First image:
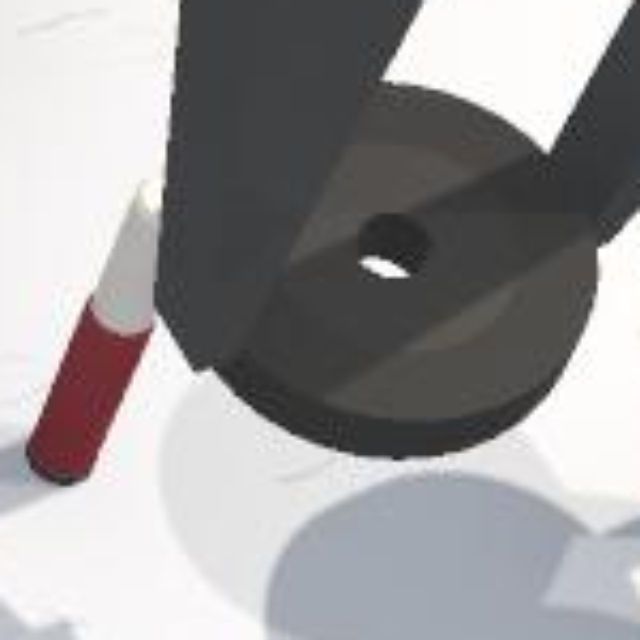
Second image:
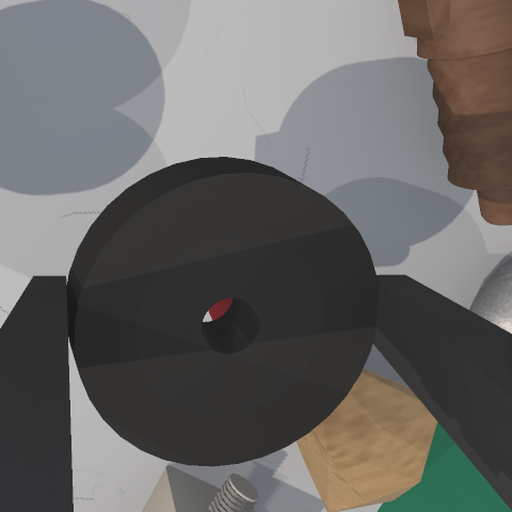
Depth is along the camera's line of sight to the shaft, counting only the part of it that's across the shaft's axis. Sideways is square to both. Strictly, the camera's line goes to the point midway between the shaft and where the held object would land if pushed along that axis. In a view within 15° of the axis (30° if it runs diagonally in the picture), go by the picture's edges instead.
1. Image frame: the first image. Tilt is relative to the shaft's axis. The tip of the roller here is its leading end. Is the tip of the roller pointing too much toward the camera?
No
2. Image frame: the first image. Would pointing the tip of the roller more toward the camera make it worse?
No
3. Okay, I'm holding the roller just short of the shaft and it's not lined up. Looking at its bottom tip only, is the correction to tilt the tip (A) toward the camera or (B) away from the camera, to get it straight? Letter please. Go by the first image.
A
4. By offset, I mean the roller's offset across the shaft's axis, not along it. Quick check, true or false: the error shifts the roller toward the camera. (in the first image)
True
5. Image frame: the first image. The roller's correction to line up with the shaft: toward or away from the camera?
Away
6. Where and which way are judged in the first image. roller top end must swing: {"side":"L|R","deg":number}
{"side":"R","deg":5}
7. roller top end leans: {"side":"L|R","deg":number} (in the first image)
{"side":"L","deg":5}
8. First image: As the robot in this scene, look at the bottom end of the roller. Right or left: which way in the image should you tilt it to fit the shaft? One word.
left
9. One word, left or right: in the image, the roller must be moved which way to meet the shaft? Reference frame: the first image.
left
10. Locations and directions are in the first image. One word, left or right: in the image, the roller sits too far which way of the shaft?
right
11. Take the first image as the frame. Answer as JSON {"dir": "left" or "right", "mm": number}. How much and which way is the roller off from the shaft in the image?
{"dir": "right", "mm": 30.2}
